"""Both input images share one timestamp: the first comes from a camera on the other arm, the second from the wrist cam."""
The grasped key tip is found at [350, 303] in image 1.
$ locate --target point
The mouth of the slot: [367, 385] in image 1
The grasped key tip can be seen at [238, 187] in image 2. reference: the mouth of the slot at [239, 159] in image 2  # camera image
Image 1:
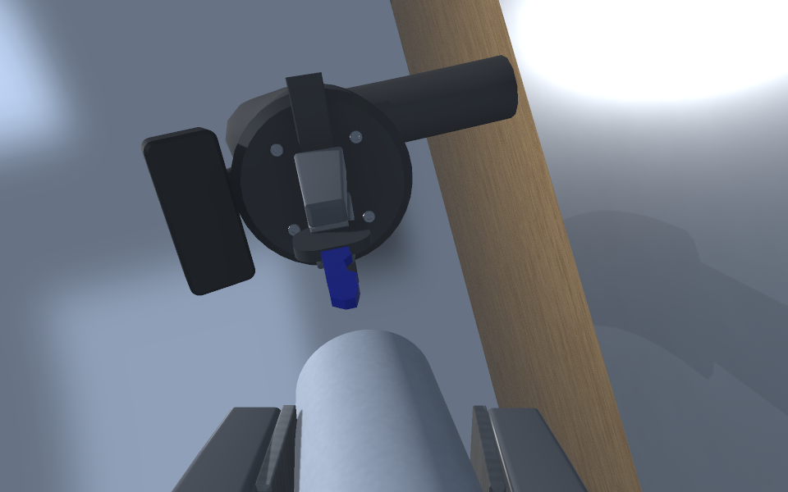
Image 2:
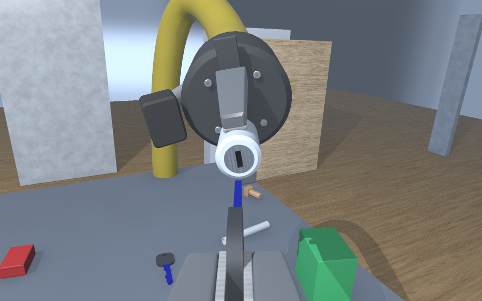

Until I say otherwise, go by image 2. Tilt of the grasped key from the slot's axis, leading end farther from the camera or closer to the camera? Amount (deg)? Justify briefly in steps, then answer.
Leading end at [238, 187]
50 mm back along its center line: [236, 280]
If it were straight, that would be at [237, 287]
The difference has a component of 7.5 px closer to the camera
At about 3.93 px/mm, that's 7.5 / 3.93 = 1.9 mm
Its back end leans asin(1.9 / 50) = 2° that way, so its leading end points farther from the camera
So: 2° farther
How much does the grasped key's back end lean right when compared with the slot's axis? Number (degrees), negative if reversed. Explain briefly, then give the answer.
Leading end at [238, 187]
50 mm back along its center line: [236, 280]
If it were straight, that would be at [237, 287]
The difference has a component of 1.1 px left
At about 4.8 px/mm, that's 1.1 / 4.8 = 0.2 mm
Its back end leans asin(0.2 / 50) = 0° that way
So: 0
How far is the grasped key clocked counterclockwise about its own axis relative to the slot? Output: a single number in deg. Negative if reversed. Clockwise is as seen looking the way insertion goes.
-8
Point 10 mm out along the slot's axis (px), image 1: [360, 352]
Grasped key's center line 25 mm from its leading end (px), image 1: [338, 262]
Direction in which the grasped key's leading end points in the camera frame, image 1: [0.20, 0.32, -0.93]
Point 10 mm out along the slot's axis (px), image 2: [239, 167]
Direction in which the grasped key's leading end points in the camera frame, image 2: [0.00, -0.28, 0.96]
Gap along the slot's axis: 29.6 mm
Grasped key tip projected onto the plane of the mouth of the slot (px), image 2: [239, 159]
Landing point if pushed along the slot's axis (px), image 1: [367, 385]
